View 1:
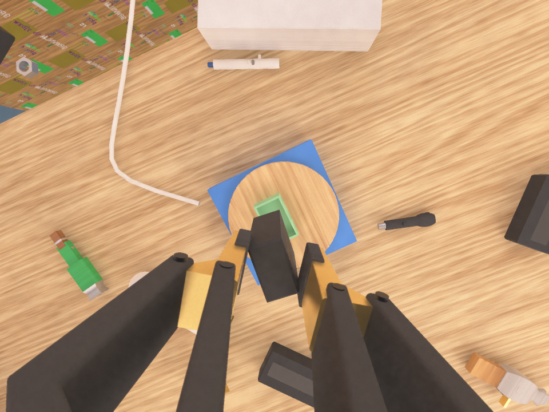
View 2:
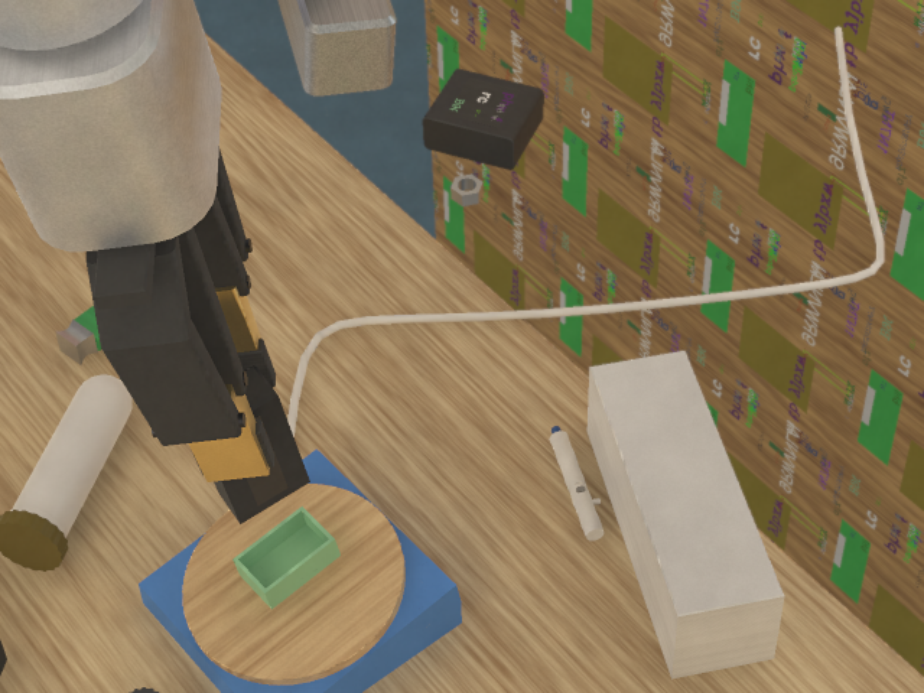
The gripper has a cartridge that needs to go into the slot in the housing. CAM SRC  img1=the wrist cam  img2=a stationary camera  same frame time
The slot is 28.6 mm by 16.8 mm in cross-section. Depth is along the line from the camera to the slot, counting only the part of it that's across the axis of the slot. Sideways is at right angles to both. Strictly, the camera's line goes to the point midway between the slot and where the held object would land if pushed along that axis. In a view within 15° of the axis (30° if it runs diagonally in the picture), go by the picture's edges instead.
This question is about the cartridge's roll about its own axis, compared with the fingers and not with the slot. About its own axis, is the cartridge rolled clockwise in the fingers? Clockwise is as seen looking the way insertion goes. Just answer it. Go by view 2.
no
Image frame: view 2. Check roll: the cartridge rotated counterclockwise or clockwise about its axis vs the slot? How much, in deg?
clockwise, 7.2 degrees
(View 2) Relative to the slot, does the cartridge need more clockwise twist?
No.
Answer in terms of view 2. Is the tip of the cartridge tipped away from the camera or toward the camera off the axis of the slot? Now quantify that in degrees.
0.0 degrees
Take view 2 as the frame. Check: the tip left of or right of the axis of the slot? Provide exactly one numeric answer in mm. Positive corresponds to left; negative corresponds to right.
-1.9
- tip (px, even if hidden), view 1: (274, 234)
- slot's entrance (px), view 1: (276, 221)
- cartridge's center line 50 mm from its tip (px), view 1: (273, 269)
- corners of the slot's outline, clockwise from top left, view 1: (256, 208), (278, 198), (296, 234), (274, 244)
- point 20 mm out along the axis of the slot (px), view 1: (276, 229)
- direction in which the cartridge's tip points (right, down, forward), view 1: [0.00, -0.22, 0.97]
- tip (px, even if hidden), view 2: (265, 489)
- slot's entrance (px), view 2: (283, 549)
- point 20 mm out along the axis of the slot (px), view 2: (271, 518)
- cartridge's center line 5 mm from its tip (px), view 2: (262, 481)
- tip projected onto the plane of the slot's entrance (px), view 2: (287, 544)
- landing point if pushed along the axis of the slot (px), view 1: (274, 219)
